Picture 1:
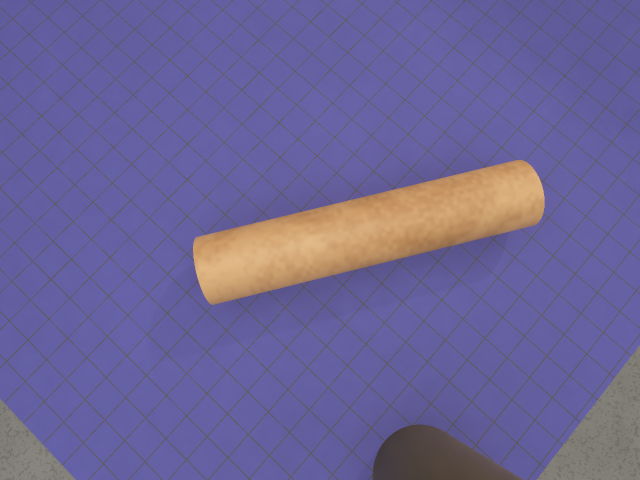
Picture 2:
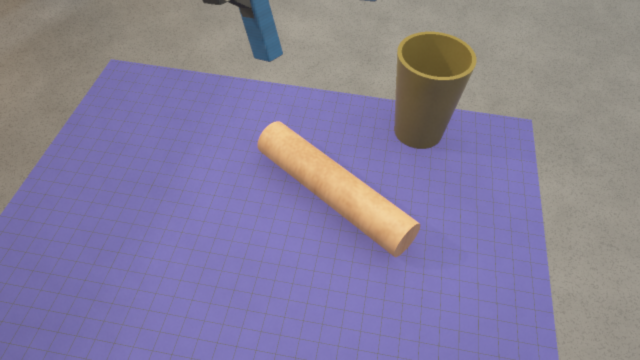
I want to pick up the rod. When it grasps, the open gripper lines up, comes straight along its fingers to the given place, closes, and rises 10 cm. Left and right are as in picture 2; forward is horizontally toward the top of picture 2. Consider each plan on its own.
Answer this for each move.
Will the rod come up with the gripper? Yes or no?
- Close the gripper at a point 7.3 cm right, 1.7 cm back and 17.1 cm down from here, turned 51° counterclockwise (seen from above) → No
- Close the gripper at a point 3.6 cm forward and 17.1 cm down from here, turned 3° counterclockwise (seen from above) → Yes
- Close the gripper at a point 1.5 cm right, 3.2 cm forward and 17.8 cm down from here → Yes
